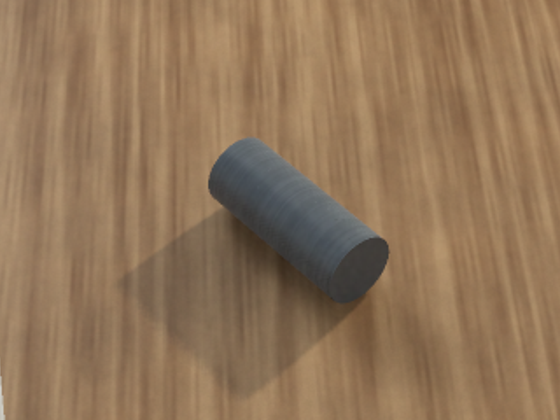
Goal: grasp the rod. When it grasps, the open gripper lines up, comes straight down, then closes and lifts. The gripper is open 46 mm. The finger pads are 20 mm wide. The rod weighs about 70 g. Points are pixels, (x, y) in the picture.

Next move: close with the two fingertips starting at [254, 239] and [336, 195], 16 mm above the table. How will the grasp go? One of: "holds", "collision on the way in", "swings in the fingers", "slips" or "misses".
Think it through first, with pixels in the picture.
Way in: clear.
The fingers overlap it by 18 mm from their tips.
Width at the pads: 34 mm
Once gripped, the pads press on it head-on.
Weight: about 70 g
Center of mass: [297, 218], 2 mm horizontally from the middle of where it's gripped
The pads can hold that.
Answer: holds
